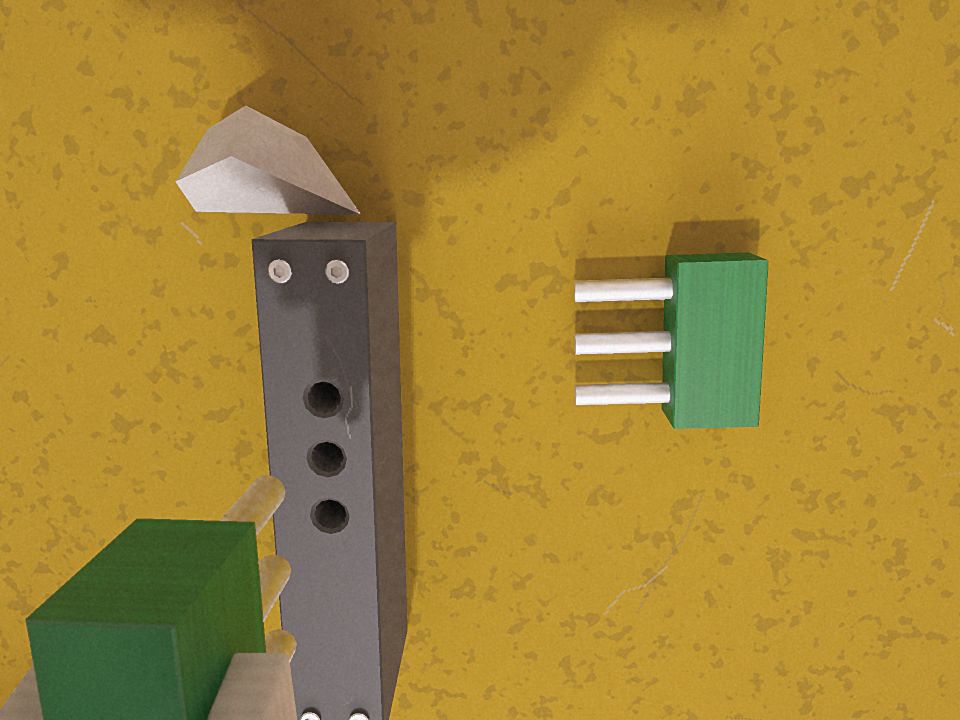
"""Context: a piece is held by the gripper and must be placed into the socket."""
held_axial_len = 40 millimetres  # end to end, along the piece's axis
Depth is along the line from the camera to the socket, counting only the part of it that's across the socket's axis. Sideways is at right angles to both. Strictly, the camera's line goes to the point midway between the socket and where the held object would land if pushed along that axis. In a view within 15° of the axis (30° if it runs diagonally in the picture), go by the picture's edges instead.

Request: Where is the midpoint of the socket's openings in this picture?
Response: [326, 458]
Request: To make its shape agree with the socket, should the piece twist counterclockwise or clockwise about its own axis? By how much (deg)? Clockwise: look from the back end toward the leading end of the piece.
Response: 0°
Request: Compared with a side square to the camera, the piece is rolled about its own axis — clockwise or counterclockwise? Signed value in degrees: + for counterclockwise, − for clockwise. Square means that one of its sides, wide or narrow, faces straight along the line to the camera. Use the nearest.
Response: +33
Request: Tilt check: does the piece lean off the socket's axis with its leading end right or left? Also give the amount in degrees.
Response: 2° right
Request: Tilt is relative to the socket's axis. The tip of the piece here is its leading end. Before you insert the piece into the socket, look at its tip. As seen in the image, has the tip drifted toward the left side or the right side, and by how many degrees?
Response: The right side, 2 degrees
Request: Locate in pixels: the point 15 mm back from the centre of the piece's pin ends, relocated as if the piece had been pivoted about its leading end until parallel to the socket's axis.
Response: [237, 634]
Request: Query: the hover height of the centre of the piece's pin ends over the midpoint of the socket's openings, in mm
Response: 39
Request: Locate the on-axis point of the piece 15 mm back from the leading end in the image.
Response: [233, 634]
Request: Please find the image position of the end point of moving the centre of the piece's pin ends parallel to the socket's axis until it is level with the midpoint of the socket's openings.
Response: [335, 461]
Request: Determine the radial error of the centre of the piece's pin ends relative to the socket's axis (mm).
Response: 2
